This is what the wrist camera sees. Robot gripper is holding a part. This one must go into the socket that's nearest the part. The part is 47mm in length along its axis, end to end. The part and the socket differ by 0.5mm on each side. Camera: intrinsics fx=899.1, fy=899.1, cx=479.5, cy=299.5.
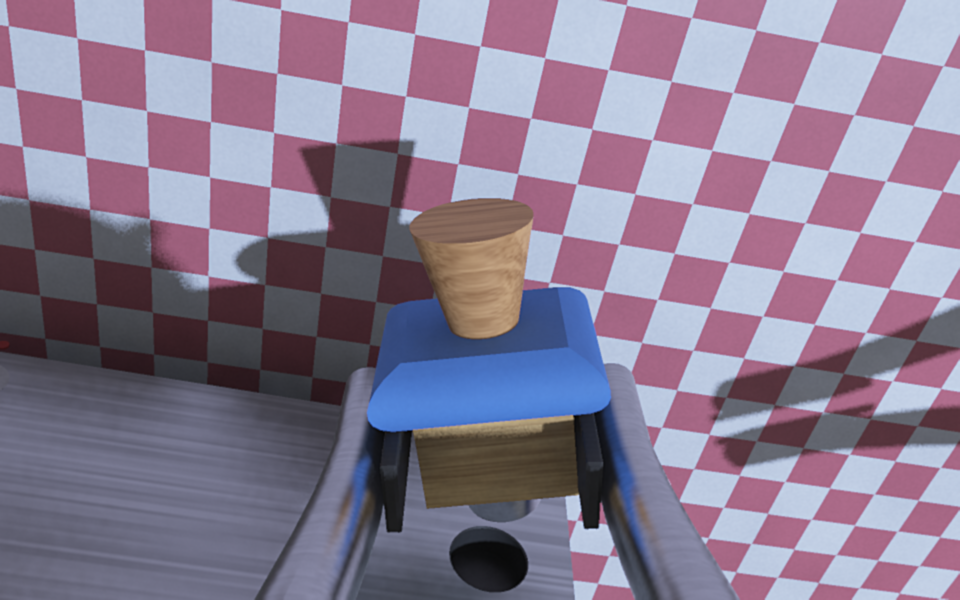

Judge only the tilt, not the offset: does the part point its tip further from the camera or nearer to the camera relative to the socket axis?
Nearer

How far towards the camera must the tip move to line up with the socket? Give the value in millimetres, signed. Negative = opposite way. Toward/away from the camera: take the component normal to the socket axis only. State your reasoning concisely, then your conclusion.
Tip at (504, 498), socket at (489, 558)
Gap along the axis ≈ 12.2 mm
Pushed straight in, it lands at (488, 549)
Its miss has a component of 8.2 px further from the camera
Scale that way ≈ 4.79 px/mm
Offset = 8.2 / 4.79 = 1.7 mm
Final answer: 1.7

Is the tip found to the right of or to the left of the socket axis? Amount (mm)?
0.6 mm left

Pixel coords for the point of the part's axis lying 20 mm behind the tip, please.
(491, 390)

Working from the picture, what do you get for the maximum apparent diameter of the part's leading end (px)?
71

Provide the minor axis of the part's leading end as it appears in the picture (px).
45

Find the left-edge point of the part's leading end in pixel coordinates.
(470, 496)

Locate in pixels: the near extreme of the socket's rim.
(479, 588)

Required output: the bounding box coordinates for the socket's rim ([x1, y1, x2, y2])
[450, 527, 526, 591]

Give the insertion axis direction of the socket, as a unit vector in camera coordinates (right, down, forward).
[-0.21, 0.80, 0.56]

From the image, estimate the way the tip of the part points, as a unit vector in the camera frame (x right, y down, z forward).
[0.11, 0.90, 0.43]

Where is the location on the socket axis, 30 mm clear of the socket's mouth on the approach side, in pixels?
(532, 424)

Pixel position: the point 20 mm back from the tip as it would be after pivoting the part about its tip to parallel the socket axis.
(535, 405)
